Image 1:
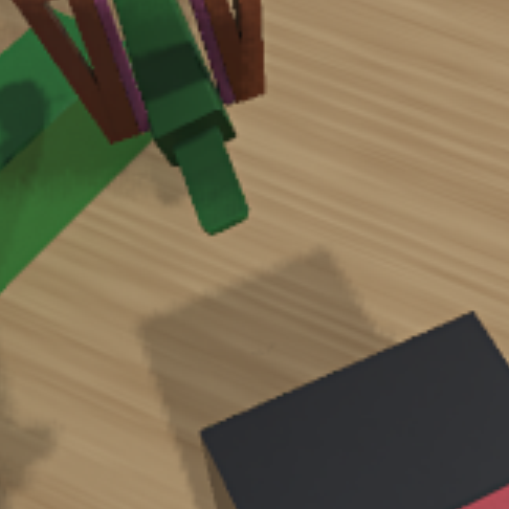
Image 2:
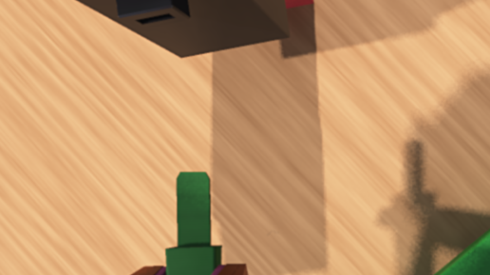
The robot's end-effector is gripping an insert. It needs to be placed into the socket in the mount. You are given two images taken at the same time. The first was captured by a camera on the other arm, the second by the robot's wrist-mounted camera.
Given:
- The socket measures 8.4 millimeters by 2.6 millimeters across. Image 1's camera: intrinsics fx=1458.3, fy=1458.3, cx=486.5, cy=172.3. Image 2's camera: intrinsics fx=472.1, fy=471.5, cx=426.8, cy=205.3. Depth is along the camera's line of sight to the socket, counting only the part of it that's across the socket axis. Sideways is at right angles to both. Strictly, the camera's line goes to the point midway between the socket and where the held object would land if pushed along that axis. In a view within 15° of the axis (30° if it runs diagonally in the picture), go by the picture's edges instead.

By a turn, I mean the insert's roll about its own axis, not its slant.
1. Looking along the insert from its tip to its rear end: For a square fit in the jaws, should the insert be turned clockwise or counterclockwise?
clockwise

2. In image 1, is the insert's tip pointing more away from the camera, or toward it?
toward

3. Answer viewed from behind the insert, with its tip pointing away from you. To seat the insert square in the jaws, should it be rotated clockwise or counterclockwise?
counterclockwise
